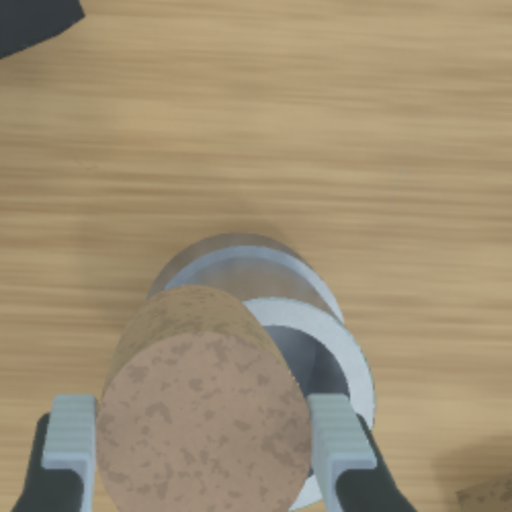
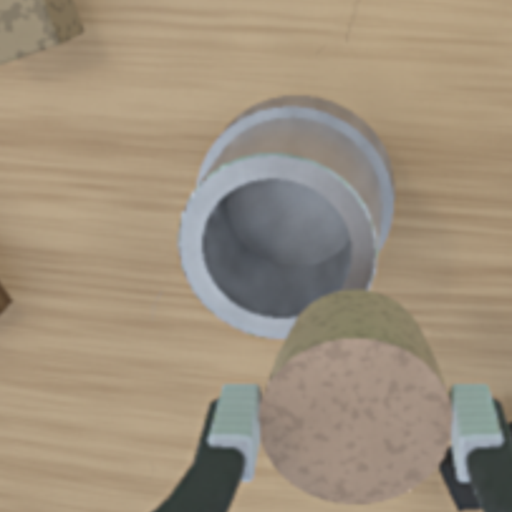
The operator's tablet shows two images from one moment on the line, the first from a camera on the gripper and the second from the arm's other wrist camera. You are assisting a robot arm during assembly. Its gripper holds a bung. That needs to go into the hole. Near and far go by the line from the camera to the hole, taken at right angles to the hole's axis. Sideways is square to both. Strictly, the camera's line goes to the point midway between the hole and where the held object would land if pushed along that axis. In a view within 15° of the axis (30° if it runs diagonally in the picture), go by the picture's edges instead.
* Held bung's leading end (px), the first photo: (193, 360)
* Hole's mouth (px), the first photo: (271, 406)
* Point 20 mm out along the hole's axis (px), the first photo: (299, 467)
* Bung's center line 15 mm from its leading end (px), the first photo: (199, 408)
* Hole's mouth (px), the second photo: (276, 250)
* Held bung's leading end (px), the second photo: (355, 353)
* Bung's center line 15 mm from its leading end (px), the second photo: (355, 397)
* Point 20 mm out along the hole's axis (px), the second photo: (258, 300)
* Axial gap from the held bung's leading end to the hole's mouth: 1.3 cm
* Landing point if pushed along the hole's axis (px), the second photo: (360, 318)
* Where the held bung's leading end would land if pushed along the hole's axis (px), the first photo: (183, 329)

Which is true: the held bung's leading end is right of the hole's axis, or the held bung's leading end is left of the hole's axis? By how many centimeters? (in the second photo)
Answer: 1.7 cm right

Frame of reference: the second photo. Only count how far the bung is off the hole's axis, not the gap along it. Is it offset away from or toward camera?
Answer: Away

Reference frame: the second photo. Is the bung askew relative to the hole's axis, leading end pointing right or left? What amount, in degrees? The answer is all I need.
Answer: 2.9° left

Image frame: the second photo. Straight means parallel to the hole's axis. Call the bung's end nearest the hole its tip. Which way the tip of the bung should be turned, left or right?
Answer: It should be turned to the right.

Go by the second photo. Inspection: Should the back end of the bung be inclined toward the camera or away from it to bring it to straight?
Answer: The back end should be inclined 3.2° away from the camera.

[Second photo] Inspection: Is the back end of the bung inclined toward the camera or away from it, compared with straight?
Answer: The back end is inclined 3.2° toward the camera.

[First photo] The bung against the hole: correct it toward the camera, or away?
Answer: away

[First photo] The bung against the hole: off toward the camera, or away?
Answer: toward the camera
